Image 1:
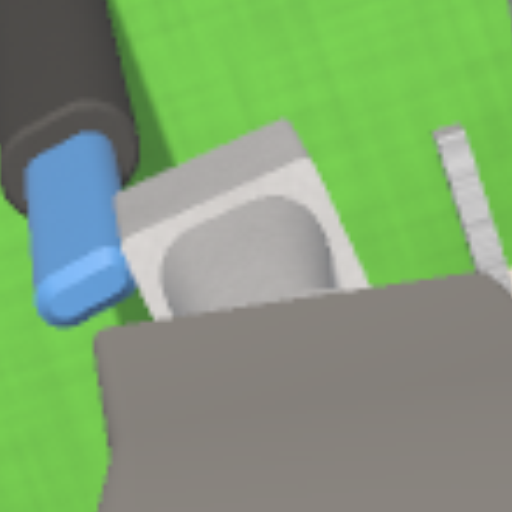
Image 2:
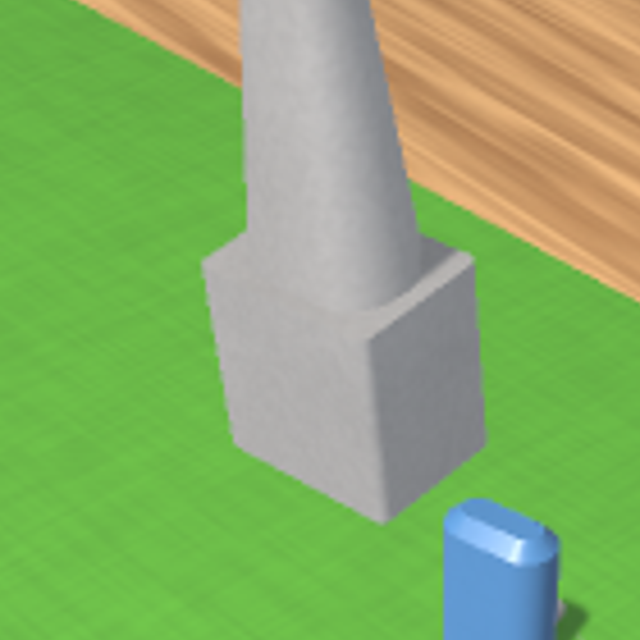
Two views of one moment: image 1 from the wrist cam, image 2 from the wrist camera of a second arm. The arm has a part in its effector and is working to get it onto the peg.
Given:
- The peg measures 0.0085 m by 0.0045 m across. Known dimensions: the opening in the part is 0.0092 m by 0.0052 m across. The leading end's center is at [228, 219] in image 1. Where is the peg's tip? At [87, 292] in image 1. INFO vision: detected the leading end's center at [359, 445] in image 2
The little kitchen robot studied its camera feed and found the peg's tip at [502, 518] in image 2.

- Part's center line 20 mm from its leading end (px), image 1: [252, 286]
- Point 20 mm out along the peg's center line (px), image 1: [101, 393]
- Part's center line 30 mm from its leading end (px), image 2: [309, 46]
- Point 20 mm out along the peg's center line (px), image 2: [510, 252]
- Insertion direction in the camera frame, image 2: [0.05, 0.72, 0.70]
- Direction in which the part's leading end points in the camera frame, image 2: [0.13, 0.67, 0.73]
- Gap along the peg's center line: 0.7 mm
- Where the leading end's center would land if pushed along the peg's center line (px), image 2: [359, 453]
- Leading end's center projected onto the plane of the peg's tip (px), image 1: [227, 216]
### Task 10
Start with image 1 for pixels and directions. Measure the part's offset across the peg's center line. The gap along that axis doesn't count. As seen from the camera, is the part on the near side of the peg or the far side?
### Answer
near
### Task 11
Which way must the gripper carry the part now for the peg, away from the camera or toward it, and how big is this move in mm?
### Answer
Away from the camera, 3.4 mm.
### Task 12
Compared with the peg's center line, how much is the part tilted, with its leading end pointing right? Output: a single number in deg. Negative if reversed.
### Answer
0
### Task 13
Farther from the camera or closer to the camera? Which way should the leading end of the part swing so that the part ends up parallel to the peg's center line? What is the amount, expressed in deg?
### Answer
Closer, 5 deg
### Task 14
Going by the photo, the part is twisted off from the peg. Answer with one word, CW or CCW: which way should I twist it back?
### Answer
CCW
